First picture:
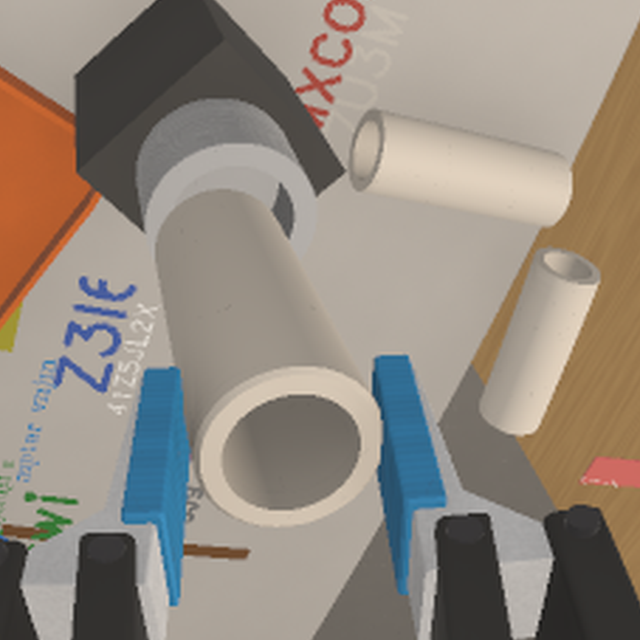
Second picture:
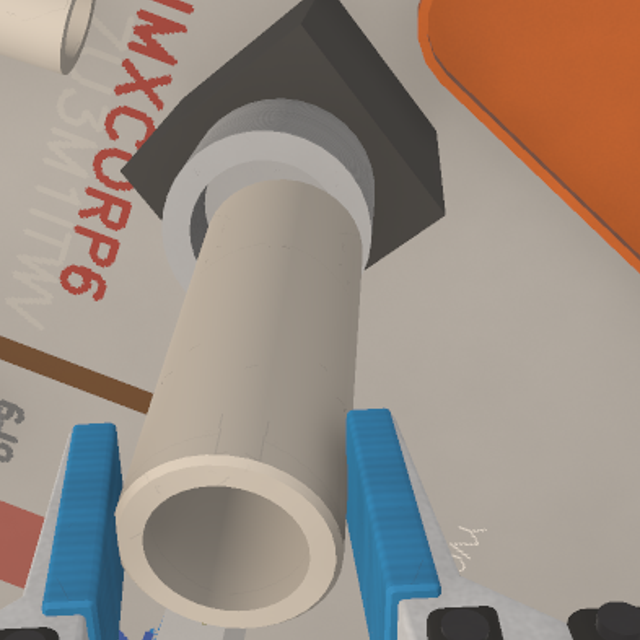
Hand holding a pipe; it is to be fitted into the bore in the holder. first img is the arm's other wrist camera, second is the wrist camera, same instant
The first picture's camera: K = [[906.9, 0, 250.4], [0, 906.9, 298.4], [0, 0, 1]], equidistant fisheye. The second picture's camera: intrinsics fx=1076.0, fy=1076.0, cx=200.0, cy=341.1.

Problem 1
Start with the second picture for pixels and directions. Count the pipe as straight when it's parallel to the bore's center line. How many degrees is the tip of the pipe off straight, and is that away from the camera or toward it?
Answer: 7.7°, toward the camera
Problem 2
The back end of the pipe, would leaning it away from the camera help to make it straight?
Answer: No
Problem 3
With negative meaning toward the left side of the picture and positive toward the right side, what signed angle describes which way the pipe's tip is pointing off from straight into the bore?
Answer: -2.9°
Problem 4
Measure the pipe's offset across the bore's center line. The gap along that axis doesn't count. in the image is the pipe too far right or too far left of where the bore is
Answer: too far right
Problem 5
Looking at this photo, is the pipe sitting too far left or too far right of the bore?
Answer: It's sitting too far right.
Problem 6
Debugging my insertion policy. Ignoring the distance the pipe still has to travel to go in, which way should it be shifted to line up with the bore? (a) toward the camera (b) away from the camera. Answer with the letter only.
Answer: b
